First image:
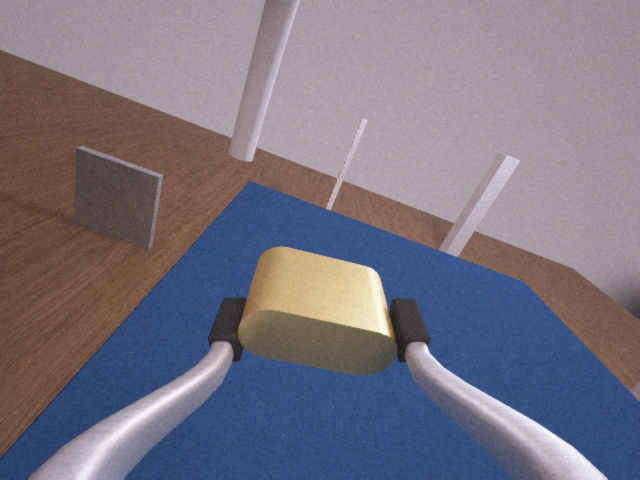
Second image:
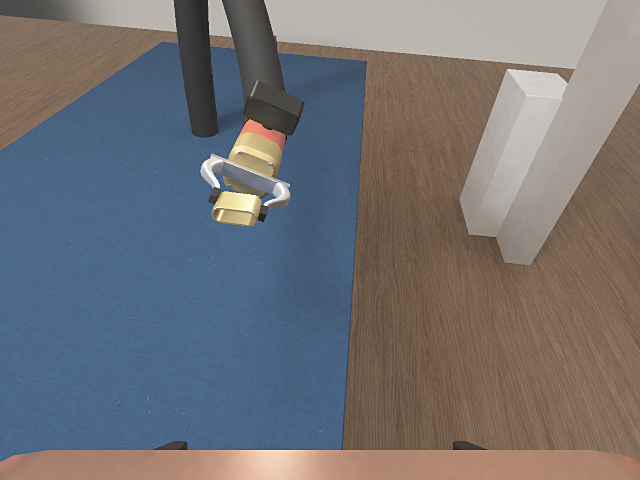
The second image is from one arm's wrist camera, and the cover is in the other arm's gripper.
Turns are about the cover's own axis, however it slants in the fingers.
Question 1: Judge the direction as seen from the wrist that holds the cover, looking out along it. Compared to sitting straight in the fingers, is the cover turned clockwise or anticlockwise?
clockwise
